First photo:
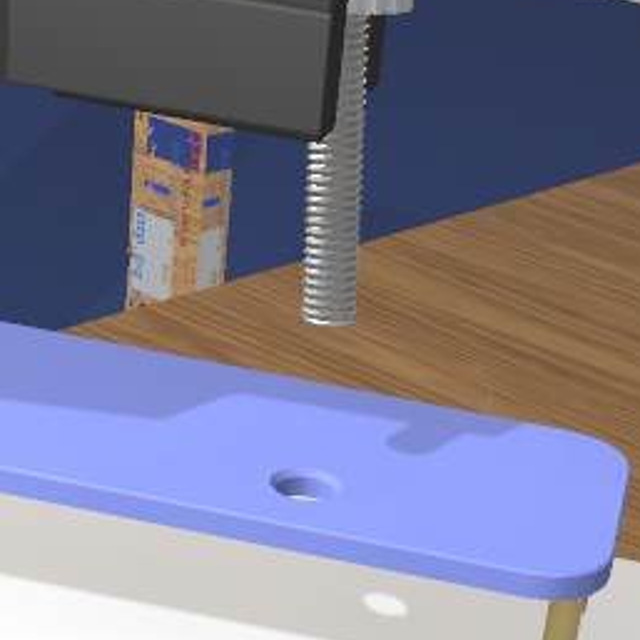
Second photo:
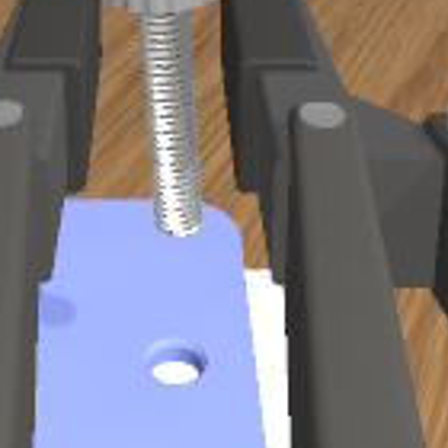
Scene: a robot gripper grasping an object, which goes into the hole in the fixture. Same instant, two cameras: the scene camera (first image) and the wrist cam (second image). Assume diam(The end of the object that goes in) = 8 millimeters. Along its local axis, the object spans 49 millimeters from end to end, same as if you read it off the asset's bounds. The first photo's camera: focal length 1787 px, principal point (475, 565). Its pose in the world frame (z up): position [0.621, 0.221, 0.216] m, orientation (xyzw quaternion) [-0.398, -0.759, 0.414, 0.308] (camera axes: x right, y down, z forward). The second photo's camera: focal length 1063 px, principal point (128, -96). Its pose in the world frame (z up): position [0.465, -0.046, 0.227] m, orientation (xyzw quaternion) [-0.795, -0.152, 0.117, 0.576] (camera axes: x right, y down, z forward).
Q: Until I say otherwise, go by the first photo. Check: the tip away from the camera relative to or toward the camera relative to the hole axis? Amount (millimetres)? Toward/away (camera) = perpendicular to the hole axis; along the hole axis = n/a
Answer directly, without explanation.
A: 1 mm toward

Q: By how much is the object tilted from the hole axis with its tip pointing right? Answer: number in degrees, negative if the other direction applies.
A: 4

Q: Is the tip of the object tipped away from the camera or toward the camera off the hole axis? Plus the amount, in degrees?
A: 4° toward
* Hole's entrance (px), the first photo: (306, 484)
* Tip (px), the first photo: (329, 319)
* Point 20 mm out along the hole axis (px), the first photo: (319, 360)
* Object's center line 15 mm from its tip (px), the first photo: (333, 215)
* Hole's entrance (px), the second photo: (175, 359)
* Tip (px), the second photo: (178, 221)
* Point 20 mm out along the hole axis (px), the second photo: (175, 259)
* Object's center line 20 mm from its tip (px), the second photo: (171, 117)
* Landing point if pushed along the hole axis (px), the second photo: (178, 356)
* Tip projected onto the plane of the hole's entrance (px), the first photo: (311, 486)
